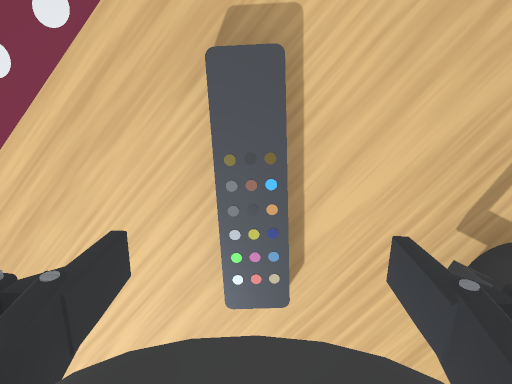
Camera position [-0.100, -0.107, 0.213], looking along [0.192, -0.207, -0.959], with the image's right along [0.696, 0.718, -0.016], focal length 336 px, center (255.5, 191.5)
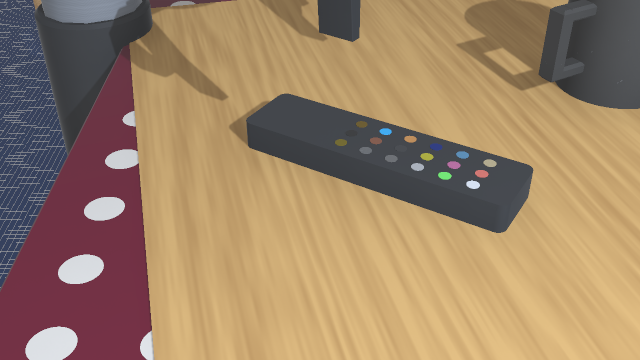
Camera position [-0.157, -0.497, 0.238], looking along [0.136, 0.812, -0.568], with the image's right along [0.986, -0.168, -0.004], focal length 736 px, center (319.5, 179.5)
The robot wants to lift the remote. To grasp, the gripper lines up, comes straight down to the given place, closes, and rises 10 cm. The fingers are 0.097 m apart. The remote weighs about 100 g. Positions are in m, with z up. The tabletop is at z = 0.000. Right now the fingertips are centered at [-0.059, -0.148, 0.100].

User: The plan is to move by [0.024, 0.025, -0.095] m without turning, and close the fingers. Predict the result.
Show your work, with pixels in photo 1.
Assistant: Open fingertips: [237, 186] and [389, 189]
Their height above the table: 0.006 m
Way in: a finger hits the remote at [236, 177].
Answer: A finger hits the remote on the way in.

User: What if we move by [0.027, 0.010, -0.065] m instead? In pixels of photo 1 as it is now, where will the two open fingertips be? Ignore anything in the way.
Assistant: [219, 221] and [391, 225]

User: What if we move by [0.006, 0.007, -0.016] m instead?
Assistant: [163, 236] and [396, 240]

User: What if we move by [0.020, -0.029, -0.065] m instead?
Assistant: [164, 256] and [329, 260]

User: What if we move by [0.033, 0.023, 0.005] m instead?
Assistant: [234, 280] and [502, 285]

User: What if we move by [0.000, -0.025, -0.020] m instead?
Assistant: [110, 268] and [327, 273]

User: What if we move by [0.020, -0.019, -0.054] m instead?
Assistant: [171, 255] and [348, 258]

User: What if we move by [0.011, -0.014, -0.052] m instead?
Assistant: [164, 239] and [345, 243]
